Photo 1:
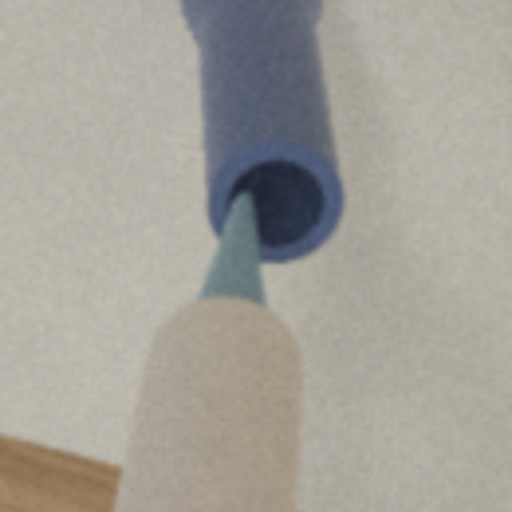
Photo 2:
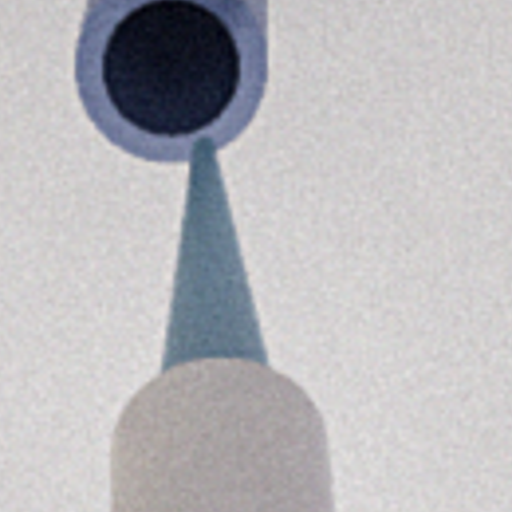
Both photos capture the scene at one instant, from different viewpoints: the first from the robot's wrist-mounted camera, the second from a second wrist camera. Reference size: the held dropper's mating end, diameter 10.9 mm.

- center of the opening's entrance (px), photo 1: [275, 204]
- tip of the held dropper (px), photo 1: [243, 201]
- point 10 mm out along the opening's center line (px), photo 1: [279, 241]
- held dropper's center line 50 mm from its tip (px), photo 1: [224, 361]
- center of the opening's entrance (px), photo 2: [171, 68]
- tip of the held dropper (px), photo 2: [204, 147]
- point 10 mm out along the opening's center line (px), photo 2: [167, 99]
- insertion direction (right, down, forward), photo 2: [0.06, -0.53, 0.85]
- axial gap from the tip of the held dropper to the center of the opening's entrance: 7.0 mm
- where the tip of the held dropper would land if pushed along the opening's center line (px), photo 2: [205, 124]
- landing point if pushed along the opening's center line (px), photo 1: [241, 176]
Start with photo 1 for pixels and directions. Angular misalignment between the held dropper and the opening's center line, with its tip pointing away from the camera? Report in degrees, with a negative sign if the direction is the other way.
+9
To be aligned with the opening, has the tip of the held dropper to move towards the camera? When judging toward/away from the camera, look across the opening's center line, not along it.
no
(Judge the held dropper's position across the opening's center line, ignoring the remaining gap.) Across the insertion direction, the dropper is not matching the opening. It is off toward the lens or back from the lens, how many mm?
Toward the lens, 4.7 mm.
